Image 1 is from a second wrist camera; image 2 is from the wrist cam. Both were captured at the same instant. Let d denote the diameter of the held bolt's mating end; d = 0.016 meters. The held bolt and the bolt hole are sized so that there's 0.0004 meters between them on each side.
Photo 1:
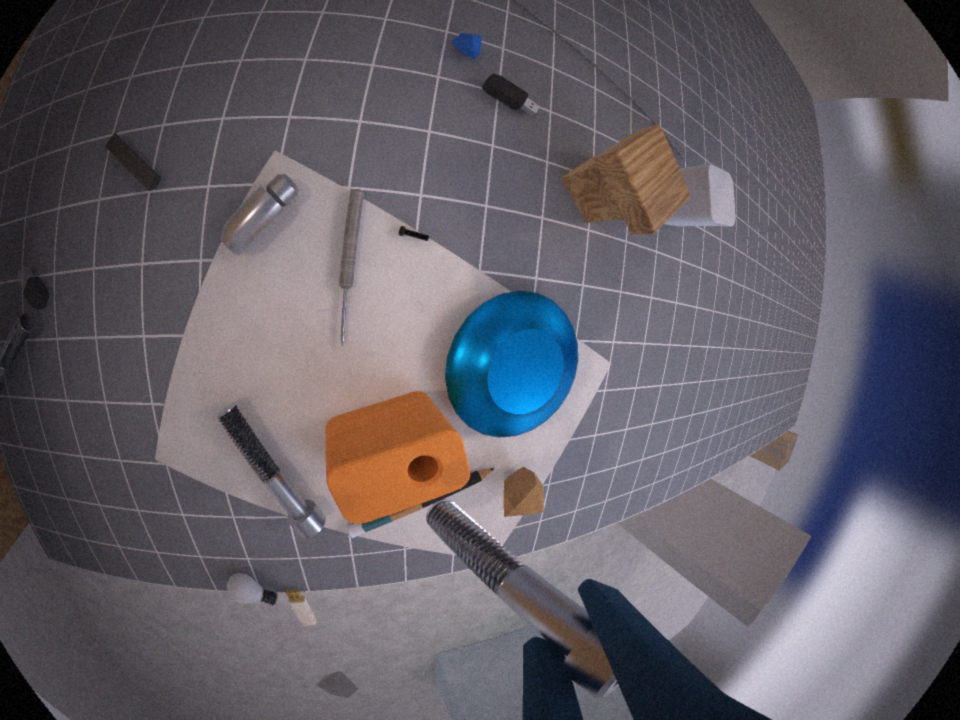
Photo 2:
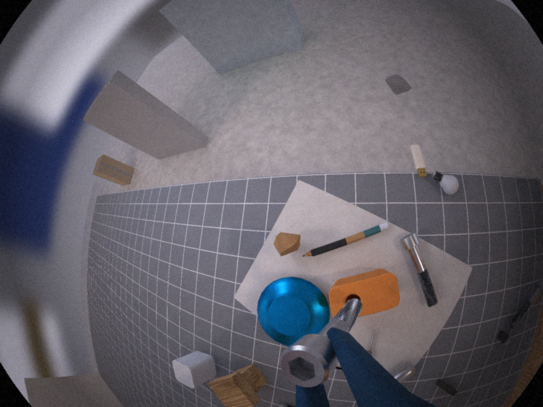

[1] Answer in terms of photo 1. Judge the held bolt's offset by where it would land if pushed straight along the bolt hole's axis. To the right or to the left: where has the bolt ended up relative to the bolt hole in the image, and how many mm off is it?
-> To the left, 2 mm
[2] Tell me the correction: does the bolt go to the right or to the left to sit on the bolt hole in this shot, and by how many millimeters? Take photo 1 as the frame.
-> To the right, 2 millimeters
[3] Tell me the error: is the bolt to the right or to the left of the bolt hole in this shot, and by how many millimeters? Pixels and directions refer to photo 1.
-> To the left, 2 millimeters
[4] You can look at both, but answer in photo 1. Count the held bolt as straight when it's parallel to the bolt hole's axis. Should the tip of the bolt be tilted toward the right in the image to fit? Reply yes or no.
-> yes
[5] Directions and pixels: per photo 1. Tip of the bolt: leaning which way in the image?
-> Left
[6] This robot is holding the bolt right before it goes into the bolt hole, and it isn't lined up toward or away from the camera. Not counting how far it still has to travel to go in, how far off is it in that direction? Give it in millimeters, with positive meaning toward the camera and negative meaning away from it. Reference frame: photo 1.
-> -3 mm
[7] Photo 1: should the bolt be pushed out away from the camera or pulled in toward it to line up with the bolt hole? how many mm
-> pulled in toward the camera, 3 mm
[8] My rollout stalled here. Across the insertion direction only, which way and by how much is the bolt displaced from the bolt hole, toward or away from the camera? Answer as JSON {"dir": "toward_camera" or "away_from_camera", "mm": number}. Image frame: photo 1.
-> {"dir": "away_from_camera", "mm": 3}
